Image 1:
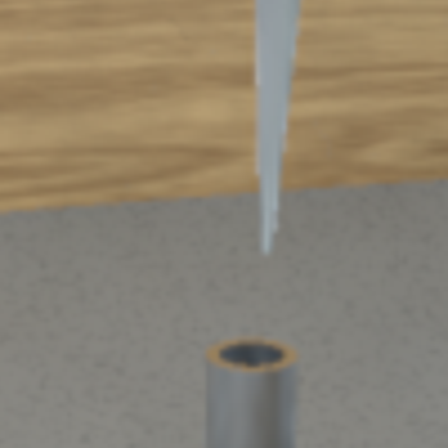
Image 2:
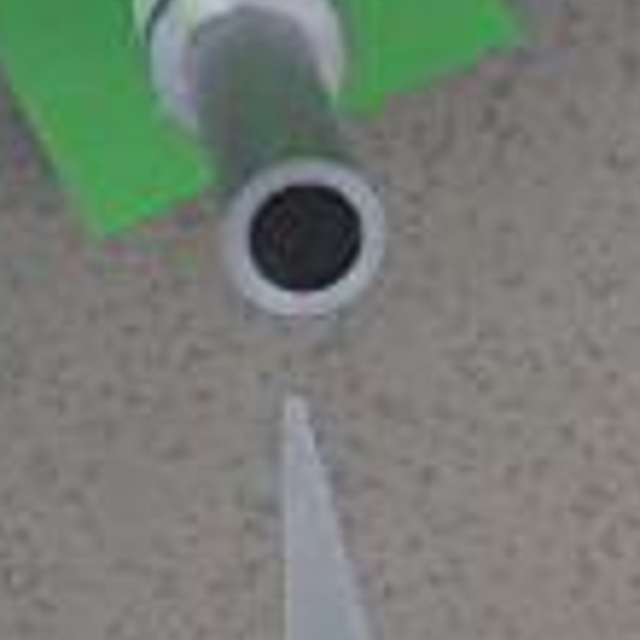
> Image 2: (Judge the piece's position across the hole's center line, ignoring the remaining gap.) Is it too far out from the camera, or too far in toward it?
Too far out from the camera, 6.9 mm.

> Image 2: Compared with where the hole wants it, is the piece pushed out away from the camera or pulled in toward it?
Pushed out

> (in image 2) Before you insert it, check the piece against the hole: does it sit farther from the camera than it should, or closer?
Farther

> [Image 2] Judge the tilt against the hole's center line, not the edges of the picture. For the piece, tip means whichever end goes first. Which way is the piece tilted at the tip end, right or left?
Right

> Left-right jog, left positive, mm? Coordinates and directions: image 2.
-4.2 mm

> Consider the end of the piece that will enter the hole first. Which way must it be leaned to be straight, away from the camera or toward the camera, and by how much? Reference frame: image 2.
Away from the camera, 7°
